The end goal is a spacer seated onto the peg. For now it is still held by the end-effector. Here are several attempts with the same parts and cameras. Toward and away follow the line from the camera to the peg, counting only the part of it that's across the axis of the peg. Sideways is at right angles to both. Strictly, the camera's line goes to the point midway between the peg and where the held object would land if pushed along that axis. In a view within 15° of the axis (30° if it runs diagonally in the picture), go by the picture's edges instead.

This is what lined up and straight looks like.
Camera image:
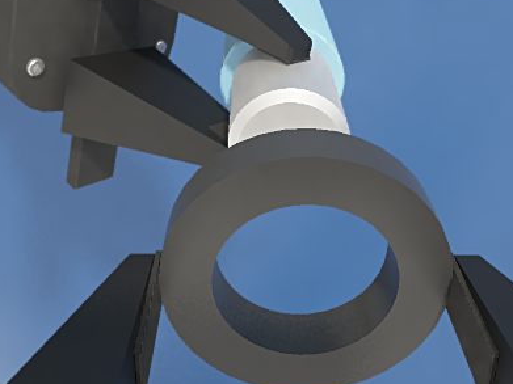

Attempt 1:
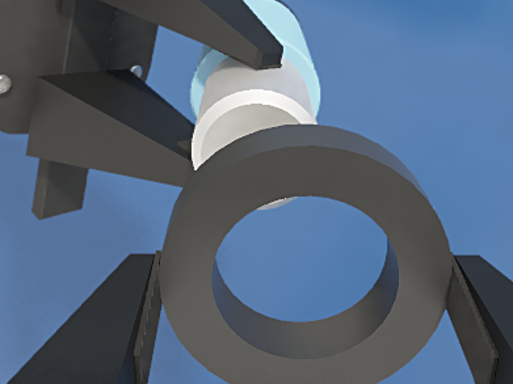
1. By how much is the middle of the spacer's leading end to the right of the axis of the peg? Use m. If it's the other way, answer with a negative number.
0.0062

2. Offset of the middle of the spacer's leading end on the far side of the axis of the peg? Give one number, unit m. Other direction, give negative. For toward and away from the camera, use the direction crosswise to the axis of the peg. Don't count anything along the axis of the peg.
0.0059

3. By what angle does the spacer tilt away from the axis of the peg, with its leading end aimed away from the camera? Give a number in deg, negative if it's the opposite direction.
0
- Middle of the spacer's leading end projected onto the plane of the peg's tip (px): [291, 182]

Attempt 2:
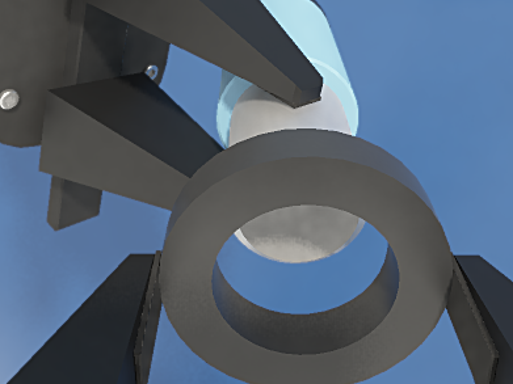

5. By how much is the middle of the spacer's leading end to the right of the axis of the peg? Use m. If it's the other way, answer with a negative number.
-0.0002

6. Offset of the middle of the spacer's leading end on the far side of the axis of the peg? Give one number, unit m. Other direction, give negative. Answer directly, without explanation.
0.0000

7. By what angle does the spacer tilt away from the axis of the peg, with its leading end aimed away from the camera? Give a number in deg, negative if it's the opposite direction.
0
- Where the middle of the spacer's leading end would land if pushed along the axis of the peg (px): [297, 211]

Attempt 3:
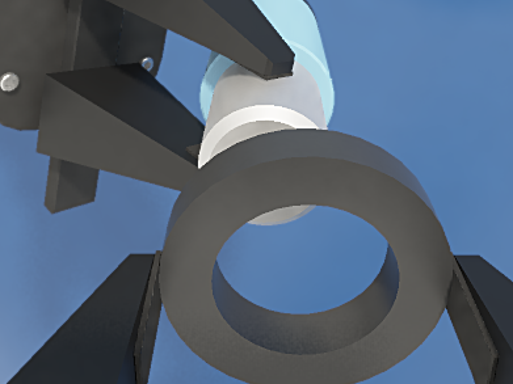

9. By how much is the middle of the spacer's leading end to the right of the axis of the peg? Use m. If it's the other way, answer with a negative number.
0.0055

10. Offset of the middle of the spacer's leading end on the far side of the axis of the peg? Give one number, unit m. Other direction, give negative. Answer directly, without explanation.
0.0031

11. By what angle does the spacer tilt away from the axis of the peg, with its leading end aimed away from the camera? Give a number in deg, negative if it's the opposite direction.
-3
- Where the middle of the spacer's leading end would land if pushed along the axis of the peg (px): [296, 187]

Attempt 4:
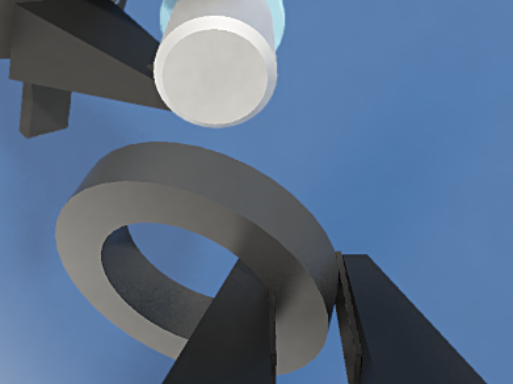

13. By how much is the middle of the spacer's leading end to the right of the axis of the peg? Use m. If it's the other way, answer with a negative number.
0.0016

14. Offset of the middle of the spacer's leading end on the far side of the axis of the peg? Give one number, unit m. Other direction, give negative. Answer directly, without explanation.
0.0118

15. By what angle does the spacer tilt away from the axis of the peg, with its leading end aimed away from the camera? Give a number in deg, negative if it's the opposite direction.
-14
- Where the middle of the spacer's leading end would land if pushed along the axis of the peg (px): [216, 130]

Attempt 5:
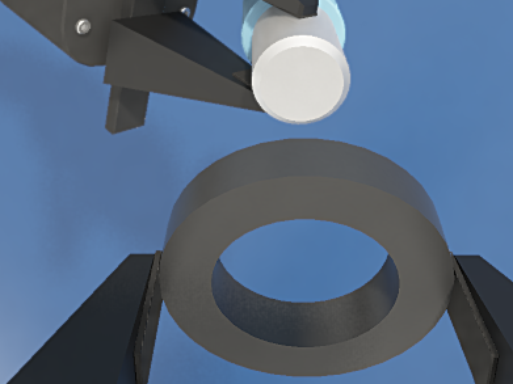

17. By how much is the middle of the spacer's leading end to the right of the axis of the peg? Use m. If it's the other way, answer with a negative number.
-0.0042

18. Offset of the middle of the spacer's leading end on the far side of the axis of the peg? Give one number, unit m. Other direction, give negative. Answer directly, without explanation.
-0.0035

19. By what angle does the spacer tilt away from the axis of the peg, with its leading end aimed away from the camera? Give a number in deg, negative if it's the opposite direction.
-7
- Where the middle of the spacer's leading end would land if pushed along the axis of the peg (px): [283, 74]

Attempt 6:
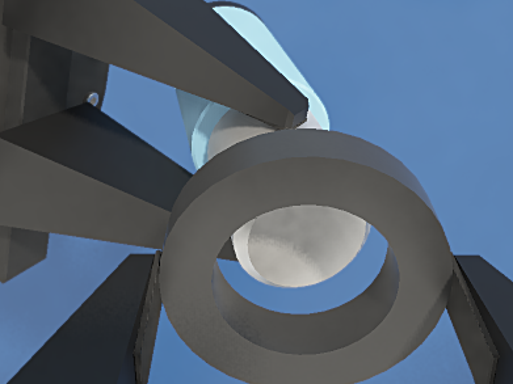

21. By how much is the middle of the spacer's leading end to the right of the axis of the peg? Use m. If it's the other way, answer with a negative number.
-0.0016

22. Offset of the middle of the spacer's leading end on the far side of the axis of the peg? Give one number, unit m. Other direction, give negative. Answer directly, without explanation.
-0.0054

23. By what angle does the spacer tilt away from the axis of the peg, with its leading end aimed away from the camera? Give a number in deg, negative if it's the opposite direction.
5
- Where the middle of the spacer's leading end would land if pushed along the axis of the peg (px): [288, 218]

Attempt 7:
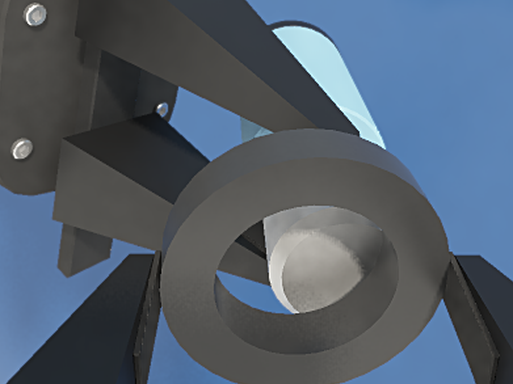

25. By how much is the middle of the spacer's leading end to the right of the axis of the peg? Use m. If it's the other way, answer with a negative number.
-0.0062

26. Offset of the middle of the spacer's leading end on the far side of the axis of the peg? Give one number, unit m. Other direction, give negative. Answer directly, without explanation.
-0.0103

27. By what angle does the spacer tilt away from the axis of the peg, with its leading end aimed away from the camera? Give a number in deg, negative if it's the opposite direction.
-1
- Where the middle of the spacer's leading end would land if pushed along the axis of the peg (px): [295, 233]
